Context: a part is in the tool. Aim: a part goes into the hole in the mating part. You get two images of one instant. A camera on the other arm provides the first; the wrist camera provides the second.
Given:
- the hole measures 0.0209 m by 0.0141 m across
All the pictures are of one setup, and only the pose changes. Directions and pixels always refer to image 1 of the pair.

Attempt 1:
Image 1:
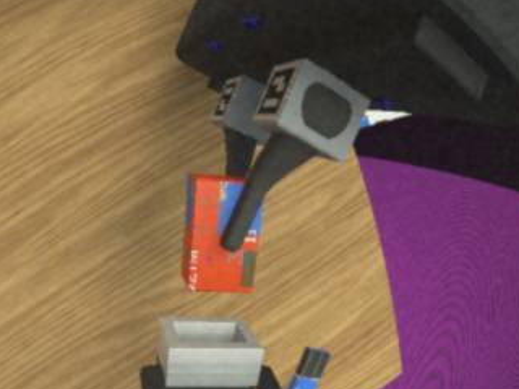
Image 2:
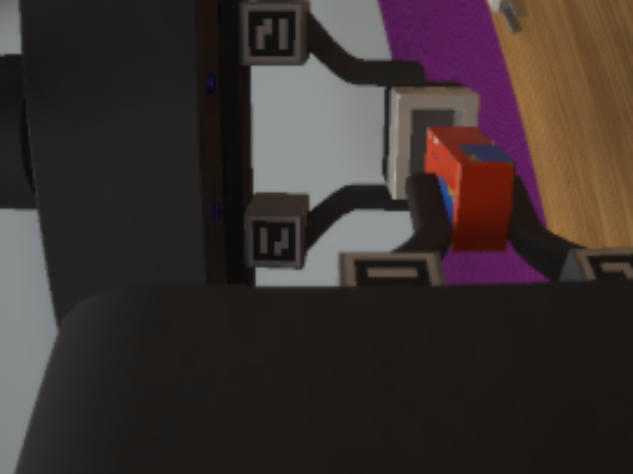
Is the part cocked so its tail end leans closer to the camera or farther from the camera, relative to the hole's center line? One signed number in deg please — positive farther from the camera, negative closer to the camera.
0

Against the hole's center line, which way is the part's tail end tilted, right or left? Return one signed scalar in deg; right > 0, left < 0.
0

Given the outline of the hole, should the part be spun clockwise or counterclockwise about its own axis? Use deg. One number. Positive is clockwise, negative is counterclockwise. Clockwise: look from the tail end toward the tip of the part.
0
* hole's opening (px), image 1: [209, 331]

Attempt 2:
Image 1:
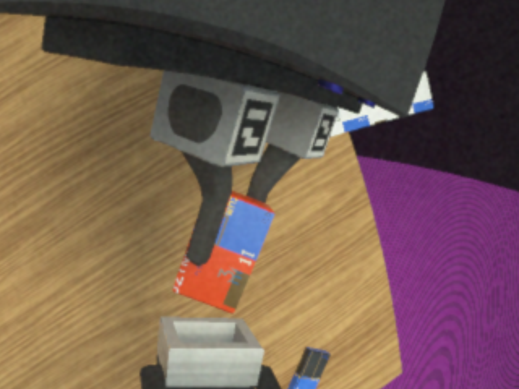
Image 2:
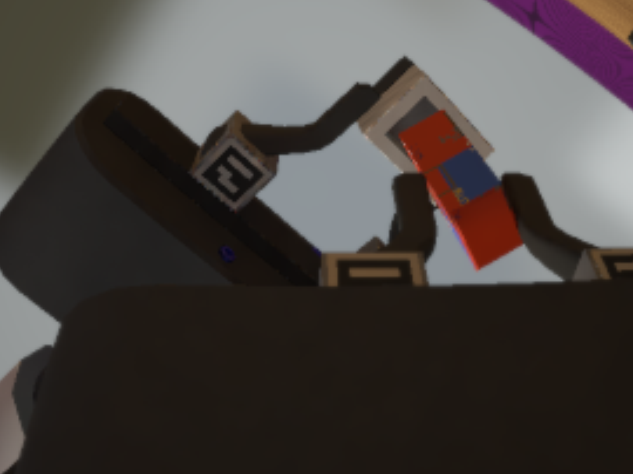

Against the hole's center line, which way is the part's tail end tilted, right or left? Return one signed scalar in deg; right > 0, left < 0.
14

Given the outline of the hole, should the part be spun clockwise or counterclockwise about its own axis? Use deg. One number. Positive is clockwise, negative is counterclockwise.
-15
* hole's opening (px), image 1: [209, 331]

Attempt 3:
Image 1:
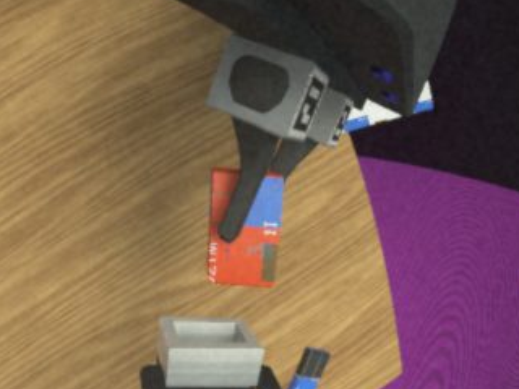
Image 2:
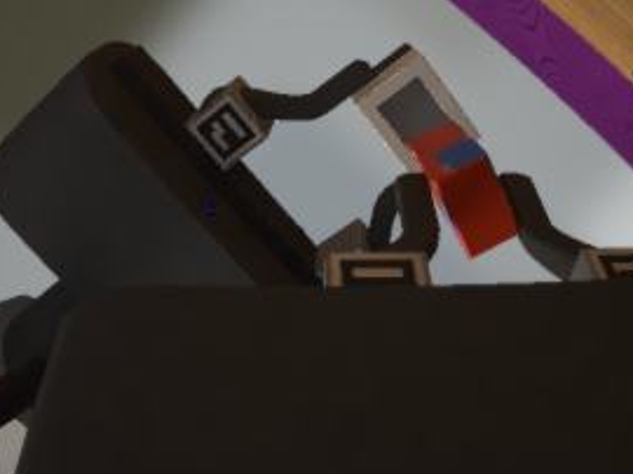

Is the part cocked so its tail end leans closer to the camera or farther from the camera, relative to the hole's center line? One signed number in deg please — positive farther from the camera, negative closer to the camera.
1

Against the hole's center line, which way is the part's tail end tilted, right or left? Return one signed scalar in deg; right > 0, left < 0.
-2

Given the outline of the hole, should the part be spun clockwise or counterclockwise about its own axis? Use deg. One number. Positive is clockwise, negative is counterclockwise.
-11
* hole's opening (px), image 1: [209, 331]
